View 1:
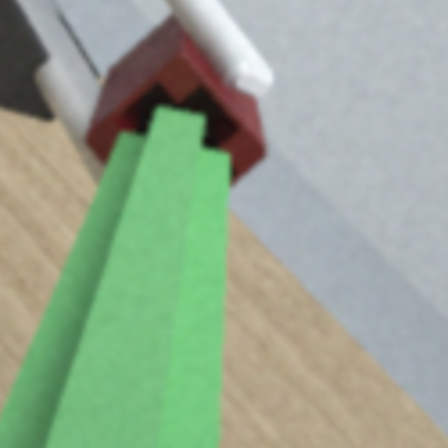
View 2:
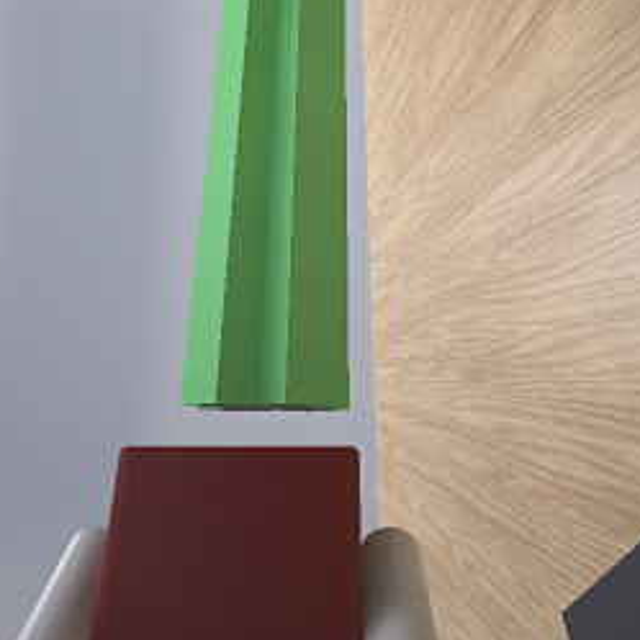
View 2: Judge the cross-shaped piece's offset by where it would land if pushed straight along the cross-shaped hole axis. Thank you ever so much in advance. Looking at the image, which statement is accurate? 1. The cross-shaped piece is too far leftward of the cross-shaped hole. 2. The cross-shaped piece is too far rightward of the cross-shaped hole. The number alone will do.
2
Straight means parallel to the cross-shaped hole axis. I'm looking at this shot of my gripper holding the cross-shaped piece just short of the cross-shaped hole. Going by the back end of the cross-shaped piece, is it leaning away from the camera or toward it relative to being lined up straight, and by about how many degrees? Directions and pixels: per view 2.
Toward the camera, 4°
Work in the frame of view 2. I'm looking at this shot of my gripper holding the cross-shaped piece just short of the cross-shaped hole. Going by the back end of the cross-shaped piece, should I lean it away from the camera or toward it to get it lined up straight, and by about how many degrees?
Away from the camera, 4°
